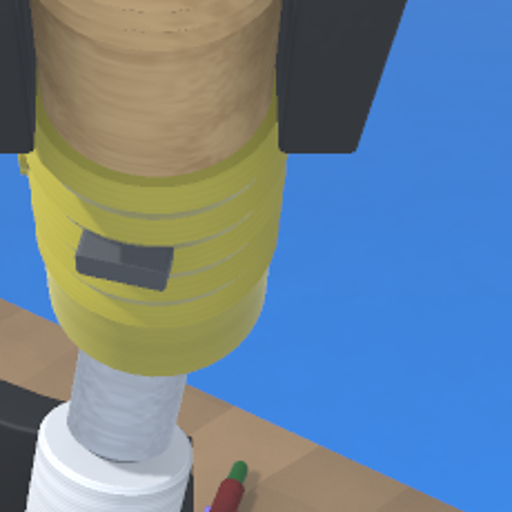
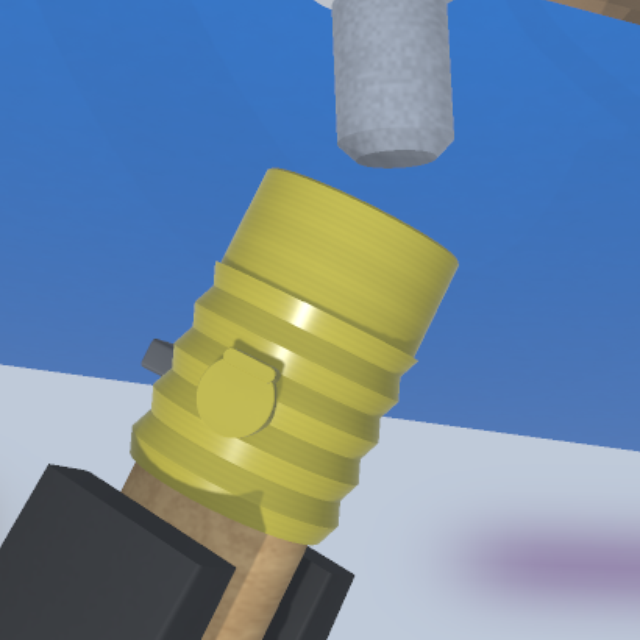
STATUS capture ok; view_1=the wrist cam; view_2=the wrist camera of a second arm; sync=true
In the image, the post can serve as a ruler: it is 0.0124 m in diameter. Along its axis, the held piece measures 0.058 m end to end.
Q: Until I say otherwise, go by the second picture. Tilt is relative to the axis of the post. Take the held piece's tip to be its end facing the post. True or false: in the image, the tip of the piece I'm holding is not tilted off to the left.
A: True

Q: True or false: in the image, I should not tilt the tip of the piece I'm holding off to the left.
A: False

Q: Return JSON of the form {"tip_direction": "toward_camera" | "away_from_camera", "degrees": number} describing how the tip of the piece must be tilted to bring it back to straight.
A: {"tip_direction": "away_from_camera", "degrees": 2}

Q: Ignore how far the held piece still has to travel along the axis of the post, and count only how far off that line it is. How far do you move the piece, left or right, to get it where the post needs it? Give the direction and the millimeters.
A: 3.7 mm right

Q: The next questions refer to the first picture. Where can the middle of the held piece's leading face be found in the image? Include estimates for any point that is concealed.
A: [157, 281]

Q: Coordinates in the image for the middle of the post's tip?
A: [145, 304]

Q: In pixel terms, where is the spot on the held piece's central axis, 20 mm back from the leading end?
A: [157, 167]

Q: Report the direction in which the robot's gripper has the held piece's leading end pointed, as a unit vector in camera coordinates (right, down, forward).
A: [-0.01, 0.37, 0.93]

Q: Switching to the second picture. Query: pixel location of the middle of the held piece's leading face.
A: [364, 216]

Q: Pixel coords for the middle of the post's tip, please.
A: [396, 159]

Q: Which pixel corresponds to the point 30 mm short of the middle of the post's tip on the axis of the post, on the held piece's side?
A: [410, 446]

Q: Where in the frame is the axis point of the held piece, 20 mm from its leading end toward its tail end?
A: [280, 385]

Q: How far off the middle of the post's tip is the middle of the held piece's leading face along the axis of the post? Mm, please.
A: 5.6 mm

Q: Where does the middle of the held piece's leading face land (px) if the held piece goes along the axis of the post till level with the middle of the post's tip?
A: [361, 164]

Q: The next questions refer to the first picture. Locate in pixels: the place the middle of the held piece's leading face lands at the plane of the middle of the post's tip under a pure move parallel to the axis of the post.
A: [148, 326]

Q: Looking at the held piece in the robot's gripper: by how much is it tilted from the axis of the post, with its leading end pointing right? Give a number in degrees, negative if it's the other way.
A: 6

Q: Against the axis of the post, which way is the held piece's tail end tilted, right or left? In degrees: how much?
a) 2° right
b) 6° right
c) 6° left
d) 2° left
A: c
